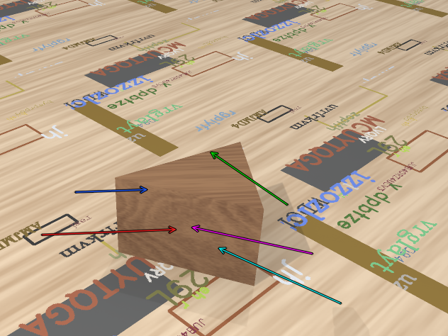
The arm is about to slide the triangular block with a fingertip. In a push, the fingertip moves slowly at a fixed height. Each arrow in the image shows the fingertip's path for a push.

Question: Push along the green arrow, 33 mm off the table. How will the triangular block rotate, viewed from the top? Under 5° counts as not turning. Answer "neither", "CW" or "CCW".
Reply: CCW
